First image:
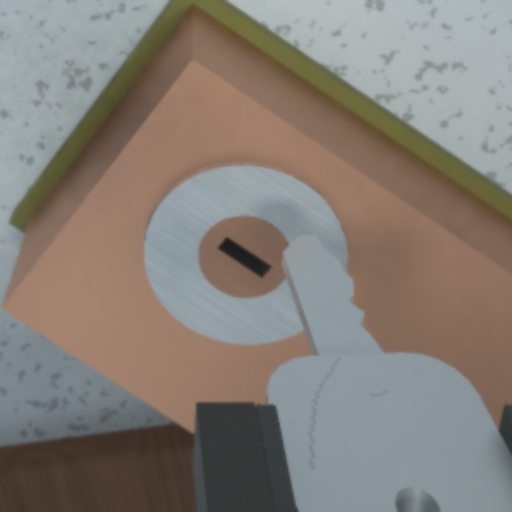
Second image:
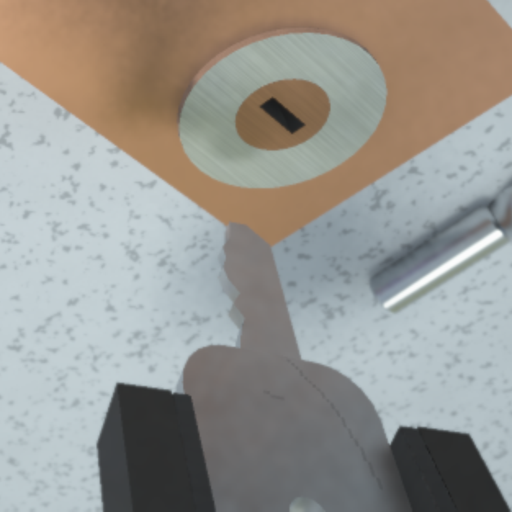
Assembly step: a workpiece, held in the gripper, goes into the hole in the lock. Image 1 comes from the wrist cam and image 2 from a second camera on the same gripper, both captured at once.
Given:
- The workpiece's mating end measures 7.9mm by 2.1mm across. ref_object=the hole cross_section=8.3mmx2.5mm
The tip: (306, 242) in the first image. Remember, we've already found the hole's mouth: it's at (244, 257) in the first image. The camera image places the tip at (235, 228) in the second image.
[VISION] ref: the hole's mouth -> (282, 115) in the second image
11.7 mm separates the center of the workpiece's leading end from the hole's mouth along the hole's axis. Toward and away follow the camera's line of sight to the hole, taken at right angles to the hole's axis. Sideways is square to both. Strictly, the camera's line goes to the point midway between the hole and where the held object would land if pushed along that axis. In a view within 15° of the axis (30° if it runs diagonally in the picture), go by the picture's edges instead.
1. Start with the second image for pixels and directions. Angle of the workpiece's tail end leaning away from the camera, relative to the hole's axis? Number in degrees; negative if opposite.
-8
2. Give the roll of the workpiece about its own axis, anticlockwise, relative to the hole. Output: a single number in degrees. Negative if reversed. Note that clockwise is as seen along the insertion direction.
34
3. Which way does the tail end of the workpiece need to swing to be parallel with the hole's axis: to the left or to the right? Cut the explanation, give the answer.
right
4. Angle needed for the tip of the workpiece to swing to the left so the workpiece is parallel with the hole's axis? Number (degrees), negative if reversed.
4
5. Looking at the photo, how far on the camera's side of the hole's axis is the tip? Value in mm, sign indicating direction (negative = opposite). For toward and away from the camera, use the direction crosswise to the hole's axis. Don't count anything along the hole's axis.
-5
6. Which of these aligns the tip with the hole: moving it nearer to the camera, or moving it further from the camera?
nearer
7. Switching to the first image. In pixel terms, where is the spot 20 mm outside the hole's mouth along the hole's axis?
(253, 354)
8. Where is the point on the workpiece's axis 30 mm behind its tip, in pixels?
(384, 440)
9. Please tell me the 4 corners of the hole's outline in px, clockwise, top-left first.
(226, 236), (272, 266), (262, 278), (216, 248)
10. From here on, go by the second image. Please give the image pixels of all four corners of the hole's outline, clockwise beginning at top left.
(258, 106), (272, 96), (305, 124), (292, 134)
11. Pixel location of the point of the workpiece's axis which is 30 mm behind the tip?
(285, 443)
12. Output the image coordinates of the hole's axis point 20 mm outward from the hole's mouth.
(336, 229)
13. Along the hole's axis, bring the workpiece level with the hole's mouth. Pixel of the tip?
(213, 164)
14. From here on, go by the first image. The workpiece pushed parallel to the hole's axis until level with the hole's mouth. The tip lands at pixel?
(296, 194)
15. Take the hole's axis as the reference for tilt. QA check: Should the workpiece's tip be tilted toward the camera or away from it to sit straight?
The tip should be tilted 5° away from the camera.
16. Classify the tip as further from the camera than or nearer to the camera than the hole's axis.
nearer
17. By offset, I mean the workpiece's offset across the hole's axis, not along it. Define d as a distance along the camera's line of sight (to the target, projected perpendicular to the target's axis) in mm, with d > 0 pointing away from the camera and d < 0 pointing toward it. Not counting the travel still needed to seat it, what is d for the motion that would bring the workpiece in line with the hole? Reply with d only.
10
